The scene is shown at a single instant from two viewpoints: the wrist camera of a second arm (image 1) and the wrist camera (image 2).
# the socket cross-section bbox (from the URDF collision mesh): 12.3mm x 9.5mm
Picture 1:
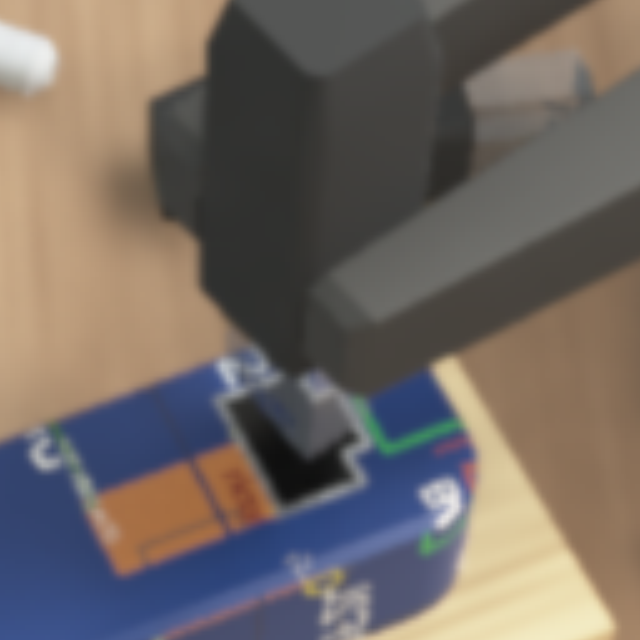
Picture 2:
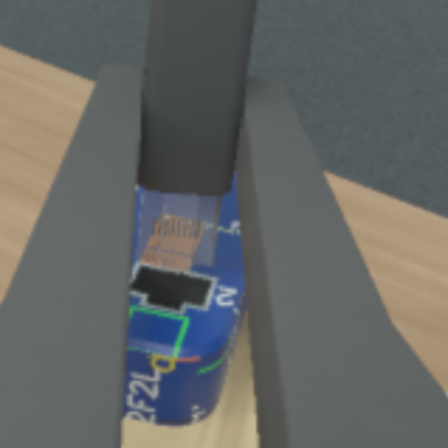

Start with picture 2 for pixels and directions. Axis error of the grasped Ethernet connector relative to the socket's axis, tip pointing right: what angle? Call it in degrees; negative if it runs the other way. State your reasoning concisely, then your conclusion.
Tip at x=174, y=251
30 mm back along its center line: x=193, y=80
If it were straight, that would be at x=193, y=80
The difference has a component of 0.0 px right
At about 7.15 px/mm, that's 0.0 / 7.15 = 0.0 mm
Its tail end leans asin(0.0 / 30) = 0° that way
=> 0
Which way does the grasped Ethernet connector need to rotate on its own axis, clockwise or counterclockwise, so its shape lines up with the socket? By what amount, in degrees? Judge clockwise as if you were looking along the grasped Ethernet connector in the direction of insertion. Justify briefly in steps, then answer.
Across its tip, its midline runs from x=137, y=248 to x=211, y=253
Matched to the socket, that would run from x=138, y=243 to x=211, y=259
So it's rolled about 13° counterclockwise
=> Clockwise, 13°
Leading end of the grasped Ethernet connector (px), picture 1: x=295, y=395
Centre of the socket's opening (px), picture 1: x=289, y=440
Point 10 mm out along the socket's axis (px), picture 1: x=295, y=376
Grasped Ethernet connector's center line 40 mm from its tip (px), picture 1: x=320, y=99
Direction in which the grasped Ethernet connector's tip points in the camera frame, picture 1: [0.03, 0.49, 0.87]
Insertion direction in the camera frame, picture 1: [0.03, 0.49, 0.87]
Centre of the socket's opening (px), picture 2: x=171, y=285
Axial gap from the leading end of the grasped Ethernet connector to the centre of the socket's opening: 7.1 mm
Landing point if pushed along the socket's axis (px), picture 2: x=170, y=286
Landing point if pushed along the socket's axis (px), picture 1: x=292, y=440
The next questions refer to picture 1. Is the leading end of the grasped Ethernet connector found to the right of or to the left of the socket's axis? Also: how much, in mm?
Right, 0.2 mm
